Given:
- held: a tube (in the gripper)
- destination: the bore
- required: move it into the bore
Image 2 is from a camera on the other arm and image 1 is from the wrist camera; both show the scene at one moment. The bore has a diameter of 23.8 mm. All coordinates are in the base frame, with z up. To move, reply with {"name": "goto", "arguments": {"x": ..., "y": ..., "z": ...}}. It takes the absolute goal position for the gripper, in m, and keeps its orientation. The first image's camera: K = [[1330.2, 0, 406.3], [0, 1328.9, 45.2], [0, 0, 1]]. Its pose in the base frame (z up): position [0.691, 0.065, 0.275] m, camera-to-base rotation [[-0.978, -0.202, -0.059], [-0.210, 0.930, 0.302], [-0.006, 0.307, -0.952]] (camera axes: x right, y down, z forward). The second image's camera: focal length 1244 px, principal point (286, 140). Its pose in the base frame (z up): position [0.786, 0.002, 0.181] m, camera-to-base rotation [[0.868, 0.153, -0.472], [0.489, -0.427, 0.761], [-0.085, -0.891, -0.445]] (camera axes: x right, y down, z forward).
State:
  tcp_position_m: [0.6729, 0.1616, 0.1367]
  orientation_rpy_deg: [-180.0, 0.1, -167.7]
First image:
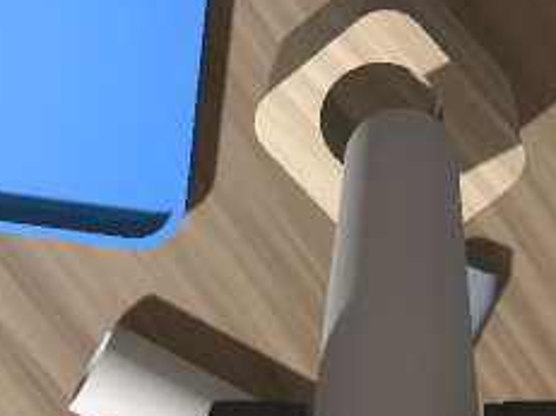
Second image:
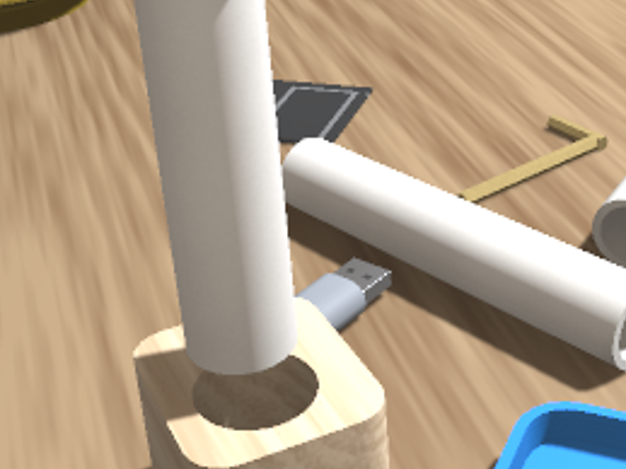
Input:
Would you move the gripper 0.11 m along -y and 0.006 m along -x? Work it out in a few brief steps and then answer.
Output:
Now at [0.6729, 0.1616, 0.1367]
Move by [-0.0060, -0.1100, 0.0000]
x: 0.6729 - 0.0060 = 0.6669
y: 0.1616 - 0.1100 = 0.0516
z: 0.1367 + 0.0000 = 0.1367
Answer: {"name": "goto", "arguments": {"x": 0.6669, "y": 0.0516, "z": 0.1367}}
